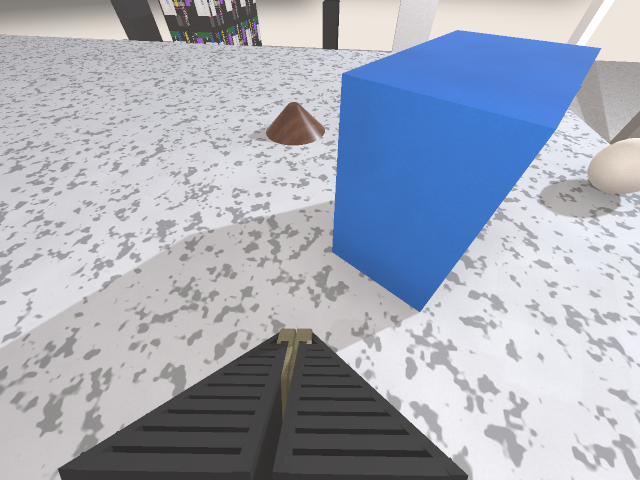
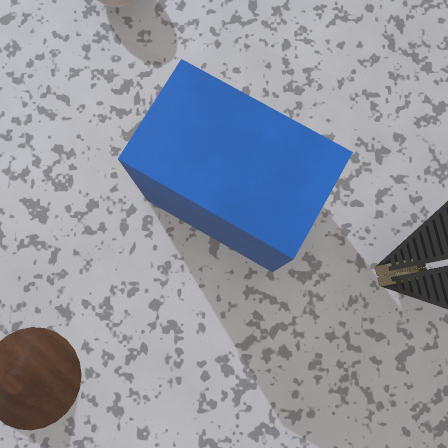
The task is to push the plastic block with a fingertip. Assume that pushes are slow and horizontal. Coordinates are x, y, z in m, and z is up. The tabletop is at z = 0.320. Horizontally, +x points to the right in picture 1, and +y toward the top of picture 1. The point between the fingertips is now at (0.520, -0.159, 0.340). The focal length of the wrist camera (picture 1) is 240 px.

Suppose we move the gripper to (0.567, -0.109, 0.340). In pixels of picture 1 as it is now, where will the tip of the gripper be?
(389, 251)

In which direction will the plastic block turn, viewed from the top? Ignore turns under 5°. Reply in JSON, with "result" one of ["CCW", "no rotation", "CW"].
{"result": "no rotation"}
